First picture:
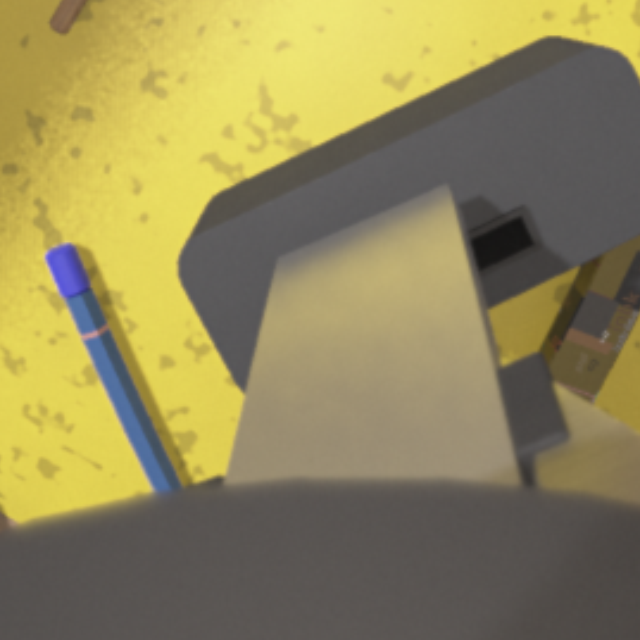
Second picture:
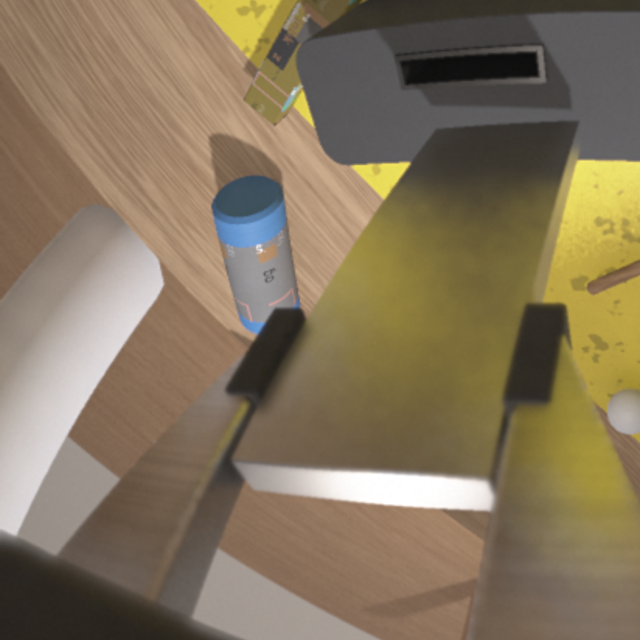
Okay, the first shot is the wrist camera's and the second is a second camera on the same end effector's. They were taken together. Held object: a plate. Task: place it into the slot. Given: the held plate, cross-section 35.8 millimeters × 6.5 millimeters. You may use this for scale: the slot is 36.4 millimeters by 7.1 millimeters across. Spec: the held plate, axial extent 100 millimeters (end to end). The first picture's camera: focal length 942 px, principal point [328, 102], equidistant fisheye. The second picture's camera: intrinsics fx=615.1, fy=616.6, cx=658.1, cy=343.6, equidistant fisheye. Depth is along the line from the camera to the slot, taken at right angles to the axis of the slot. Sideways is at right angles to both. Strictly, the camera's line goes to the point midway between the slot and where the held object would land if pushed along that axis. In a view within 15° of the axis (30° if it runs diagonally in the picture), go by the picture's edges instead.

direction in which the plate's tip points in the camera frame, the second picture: [0.00, -0.68, 0.74]
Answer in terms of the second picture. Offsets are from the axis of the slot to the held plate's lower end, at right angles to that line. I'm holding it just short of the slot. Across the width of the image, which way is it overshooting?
To the right.
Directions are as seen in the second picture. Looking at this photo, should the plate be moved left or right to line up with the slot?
It should be moved left.
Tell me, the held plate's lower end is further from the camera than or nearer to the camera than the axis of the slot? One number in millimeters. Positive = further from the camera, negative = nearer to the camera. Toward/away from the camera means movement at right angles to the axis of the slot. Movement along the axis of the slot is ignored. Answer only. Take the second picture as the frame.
4.5
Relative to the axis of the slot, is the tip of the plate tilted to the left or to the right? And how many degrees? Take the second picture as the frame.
0.7° left
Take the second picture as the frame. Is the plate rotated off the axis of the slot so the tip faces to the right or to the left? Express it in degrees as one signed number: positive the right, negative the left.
-0.7
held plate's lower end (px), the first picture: [369, 235]
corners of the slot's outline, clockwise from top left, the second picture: [399, 60], [537, 50], [540, 77], [404, 85]
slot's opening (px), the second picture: [467, 67]
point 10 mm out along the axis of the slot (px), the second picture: [453, 84]
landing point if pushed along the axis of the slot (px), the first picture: [367, 225]
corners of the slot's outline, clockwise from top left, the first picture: [358, 291], [521, 214], [535, 244], [373, 321]
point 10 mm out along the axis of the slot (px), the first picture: [453, 284]
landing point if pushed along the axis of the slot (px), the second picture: [516, 121]
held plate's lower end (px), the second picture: [507, 135]
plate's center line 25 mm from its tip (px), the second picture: [483, 183]
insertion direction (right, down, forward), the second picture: [0.09, -0.73, 0.68]
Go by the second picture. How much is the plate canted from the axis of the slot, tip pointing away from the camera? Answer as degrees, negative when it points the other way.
6.6
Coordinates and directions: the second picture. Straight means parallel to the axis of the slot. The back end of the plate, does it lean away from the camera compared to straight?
No
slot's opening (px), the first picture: [447, 268]
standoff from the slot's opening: 7.6 mm
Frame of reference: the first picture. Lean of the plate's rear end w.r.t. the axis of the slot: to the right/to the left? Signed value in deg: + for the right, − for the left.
-4.1
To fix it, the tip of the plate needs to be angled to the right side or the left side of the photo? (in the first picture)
It needs to be angled to the left side.
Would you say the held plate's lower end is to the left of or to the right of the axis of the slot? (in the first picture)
left
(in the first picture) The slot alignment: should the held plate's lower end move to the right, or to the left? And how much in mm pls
12.8 mm right
